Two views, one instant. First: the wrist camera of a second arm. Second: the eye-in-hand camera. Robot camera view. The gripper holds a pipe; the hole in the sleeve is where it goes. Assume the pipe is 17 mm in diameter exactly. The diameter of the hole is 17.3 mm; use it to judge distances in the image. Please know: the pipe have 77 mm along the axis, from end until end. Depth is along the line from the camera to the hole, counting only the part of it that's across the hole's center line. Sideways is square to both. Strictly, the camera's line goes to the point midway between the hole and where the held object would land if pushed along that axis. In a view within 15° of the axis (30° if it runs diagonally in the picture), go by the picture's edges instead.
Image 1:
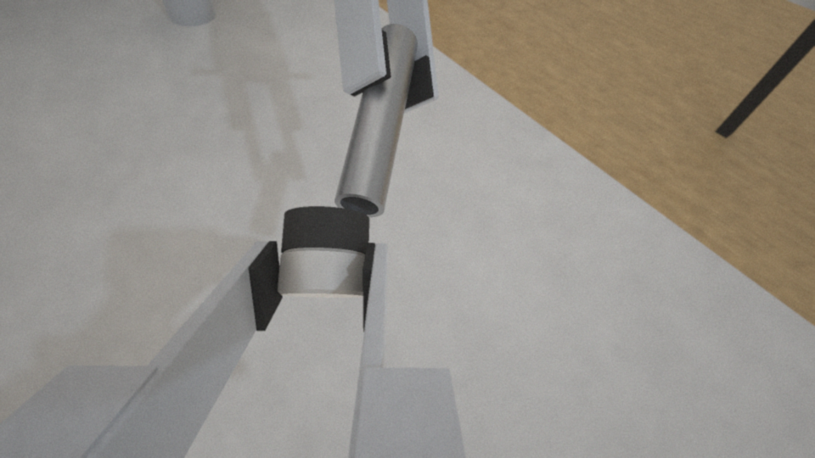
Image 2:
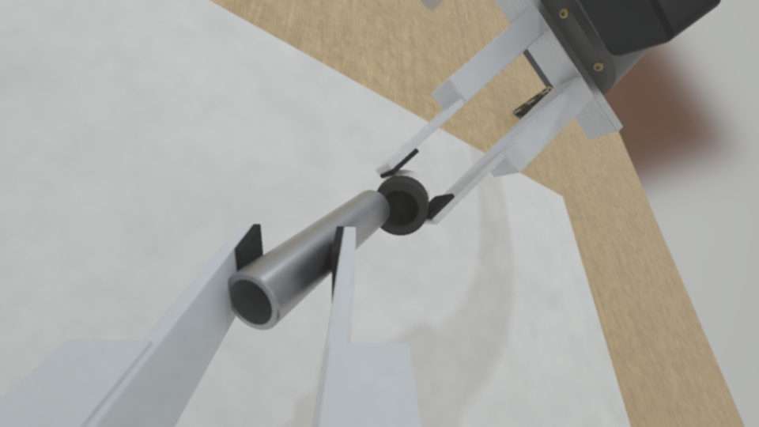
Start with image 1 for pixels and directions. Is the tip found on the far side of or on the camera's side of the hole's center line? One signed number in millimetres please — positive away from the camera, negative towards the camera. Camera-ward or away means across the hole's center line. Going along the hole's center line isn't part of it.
6.1
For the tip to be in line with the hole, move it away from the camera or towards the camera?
towards
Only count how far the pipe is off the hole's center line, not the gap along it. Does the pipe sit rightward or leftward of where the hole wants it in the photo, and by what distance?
Rightward, 9.8 mm
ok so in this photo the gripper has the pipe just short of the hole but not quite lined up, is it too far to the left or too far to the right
too far to the right
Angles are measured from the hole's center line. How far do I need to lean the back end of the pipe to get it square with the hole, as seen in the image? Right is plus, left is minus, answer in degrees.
-10°
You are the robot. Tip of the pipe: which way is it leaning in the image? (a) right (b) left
b
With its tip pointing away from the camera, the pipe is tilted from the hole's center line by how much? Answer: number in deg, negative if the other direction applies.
-9
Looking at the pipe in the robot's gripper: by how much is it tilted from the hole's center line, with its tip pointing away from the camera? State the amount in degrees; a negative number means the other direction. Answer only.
-9
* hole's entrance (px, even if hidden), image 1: [327, 217]
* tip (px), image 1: [359, 206]
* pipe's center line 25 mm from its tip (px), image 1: [373, 144]
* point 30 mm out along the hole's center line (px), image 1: [333, 129]
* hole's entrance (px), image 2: [399, 209]
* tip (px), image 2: [371, 208]
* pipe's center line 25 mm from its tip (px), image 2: [345, 228]
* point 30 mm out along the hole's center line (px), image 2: [390, 236]
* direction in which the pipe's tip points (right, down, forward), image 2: [0.38, -0.32, 0.87]
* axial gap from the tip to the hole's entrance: 6.1 mm
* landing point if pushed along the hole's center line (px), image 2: [374, 203]
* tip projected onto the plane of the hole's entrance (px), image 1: [358, 223]
